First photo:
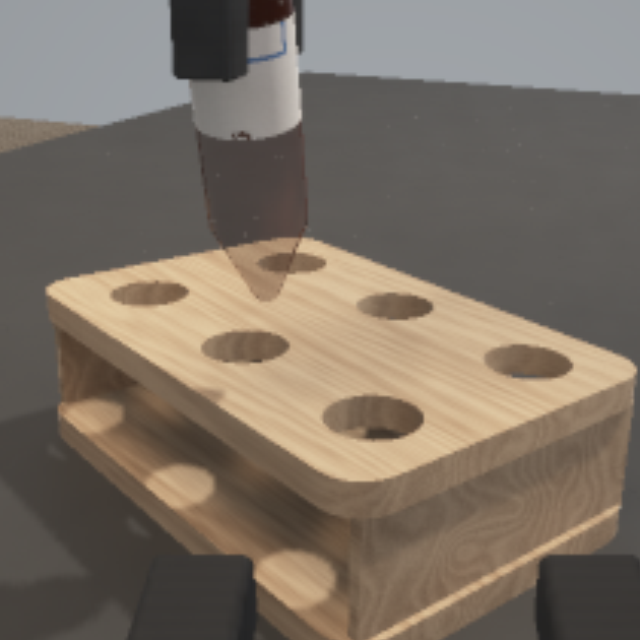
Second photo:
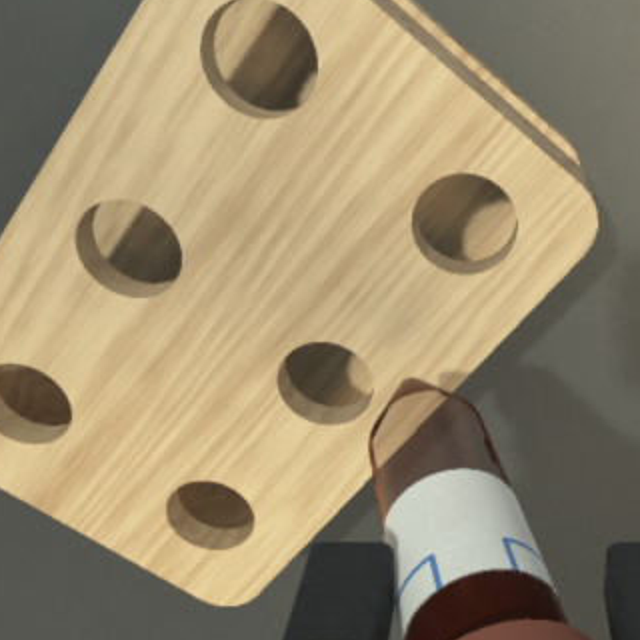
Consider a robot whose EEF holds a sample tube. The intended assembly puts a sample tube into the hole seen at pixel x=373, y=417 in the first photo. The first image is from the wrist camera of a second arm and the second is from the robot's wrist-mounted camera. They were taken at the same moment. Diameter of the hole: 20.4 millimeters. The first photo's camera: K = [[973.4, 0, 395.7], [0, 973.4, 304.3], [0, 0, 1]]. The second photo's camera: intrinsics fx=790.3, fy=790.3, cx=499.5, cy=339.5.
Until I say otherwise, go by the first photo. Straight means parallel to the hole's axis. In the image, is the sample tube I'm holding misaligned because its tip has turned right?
Yes

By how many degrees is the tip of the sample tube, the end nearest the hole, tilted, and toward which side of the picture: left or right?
3° to the right

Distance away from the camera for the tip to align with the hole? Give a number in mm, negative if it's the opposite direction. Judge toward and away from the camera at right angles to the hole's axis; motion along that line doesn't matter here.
-14

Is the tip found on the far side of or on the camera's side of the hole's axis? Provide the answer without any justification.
far side

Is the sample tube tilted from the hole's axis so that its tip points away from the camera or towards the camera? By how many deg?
away, 14 degrees
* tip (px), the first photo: (266, 295)
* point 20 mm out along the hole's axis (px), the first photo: (375, 323)
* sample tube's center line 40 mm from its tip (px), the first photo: (247, 110)
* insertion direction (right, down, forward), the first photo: [-0.03, 0.94, 0.34]
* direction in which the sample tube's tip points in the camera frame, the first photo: [0.01, 0.83, 0.56]
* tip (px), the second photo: (411, 388)
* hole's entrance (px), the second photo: (464, 225)
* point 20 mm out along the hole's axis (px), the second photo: (459, 263)
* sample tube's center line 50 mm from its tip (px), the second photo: (470, 584)
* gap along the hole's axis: 21 mm
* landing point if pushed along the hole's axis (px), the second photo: (421, 337)
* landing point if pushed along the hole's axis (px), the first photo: (268, 387)

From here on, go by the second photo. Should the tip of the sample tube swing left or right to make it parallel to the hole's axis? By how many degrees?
right, 14 degrees

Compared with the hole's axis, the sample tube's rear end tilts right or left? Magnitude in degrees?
right, 14 degrees
